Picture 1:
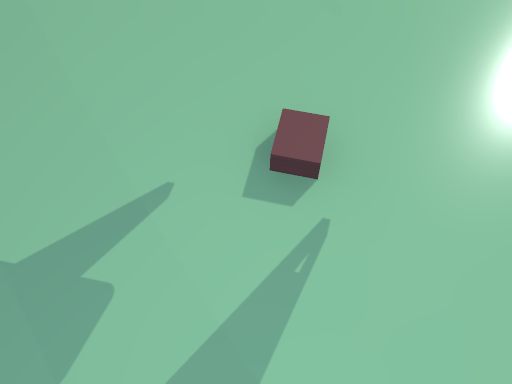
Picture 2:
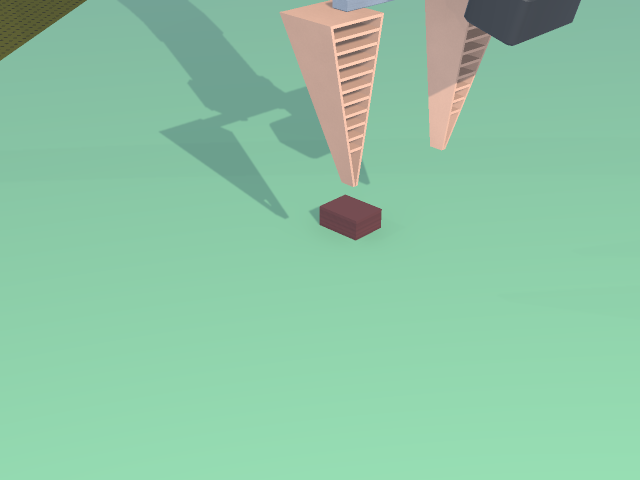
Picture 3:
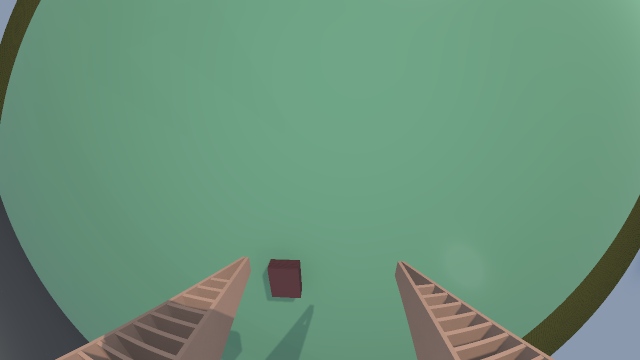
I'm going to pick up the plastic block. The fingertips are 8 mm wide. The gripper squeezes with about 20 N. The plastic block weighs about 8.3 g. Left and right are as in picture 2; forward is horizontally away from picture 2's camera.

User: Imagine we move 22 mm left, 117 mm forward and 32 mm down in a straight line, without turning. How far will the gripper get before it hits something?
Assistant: All the way
